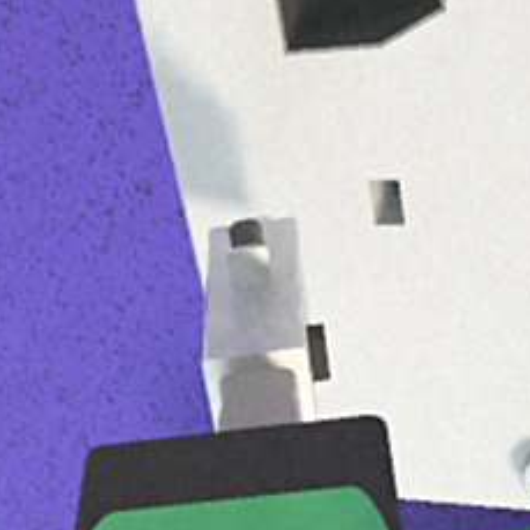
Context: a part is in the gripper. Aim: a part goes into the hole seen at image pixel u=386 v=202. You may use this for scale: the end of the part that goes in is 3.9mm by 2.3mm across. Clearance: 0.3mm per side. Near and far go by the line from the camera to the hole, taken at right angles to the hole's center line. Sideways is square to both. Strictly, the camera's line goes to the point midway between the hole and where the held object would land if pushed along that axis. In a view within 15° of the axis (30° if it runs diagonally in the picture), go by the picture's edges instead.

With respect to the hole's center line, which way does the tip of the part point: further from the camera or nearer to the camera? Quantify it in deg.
further, 11°
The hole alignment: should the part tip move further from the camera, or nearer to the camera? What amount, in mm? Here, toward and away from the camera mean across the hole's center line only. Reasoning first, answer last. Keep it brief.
Tip at (259, 234), hole at (386, 202)
Gap along the axis ≈ 4.4 mm
Pushed straight in, it lands at (276, 212)
Its miss has a component of 71.8 px further from the camera
Scale that way ≈ 9.55 px/mm
Offset = 71.8 / 9.55 = 7.5 mm
Answer: nearer, 7.5 mm
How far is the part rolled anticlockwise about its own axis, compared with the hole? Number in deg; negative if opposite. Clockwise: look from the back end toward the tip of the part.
-3
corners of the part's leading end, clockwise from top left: (243, 217), (268, 213), (274, 251), (249, 255)
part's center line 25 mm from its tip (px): (262, 402)
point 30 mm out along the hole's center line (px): (267, 391)
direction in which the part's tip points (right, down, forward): [0.04, -0.61, 0.79]
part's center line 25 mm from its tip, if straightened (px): (141, 389)
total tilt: 21°
